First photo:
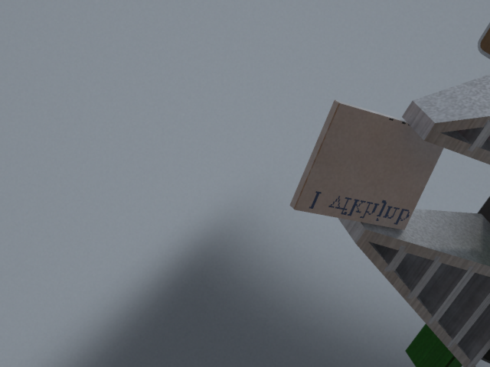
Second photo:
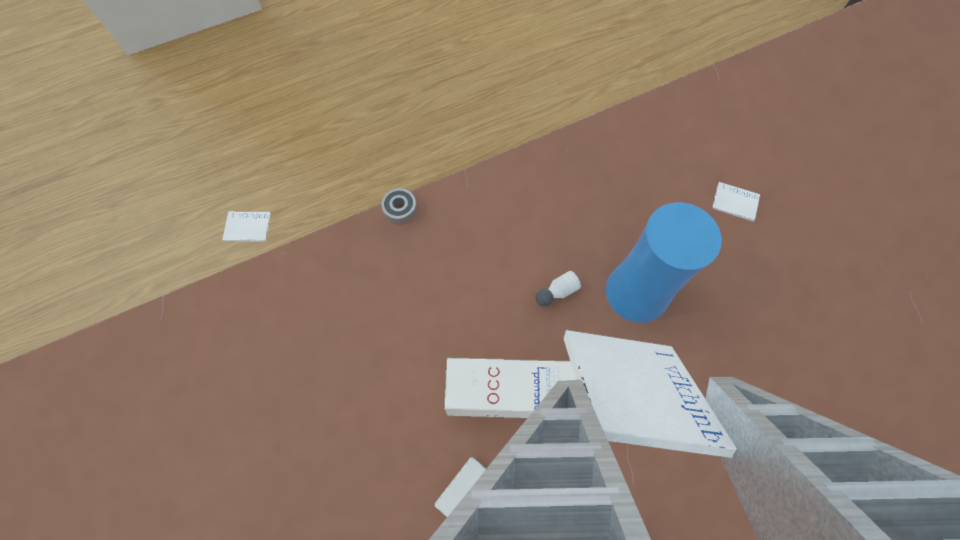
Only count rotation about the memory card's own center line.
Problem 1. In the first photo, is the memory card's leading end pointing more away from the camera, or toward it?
Toward
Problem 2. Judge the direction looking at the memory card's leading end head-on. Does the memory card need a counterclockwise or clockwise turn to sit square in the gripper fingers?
Clockwise
